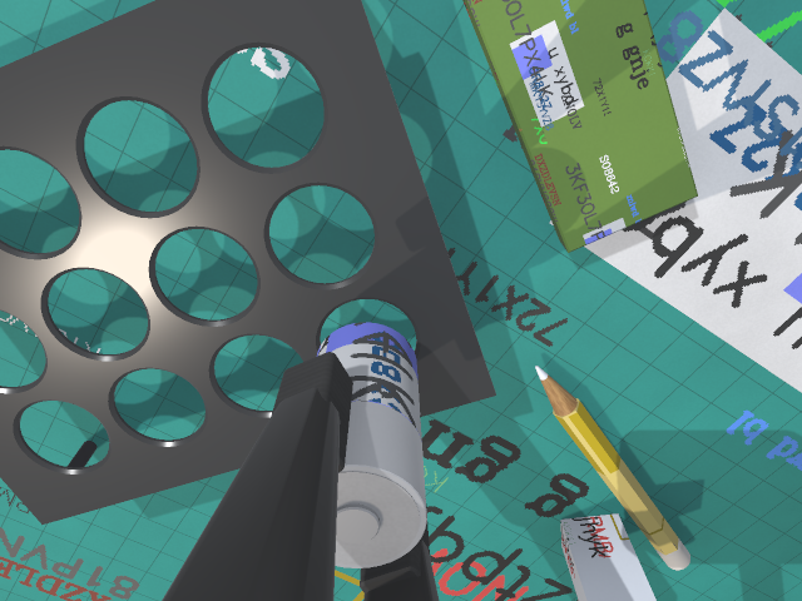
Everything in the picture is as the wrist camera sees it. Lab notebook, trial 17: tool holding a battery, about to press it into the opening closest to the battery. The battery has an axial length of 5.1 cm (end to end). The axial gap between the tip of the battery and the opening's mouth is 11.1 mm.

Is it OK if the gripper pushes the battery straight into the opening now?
Yes. It's lined up and straight, so push it straight in.
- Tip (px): (366, 365)
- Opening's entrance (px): (368, 343)
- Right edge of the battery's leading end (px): (416, 369)
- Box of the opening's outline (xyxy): [319, 300, 416, 383]
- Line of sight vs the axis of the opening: 32°
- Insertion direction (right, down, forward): [0.00, -0.45, 0.89]
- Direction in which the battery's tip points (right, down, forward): [0.00, -0.45, 0.89]
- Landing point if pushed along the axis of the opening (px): (368, 342)
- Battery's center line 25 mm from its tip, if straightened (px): (361, 429)
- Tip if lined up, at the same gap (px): (366, 366)
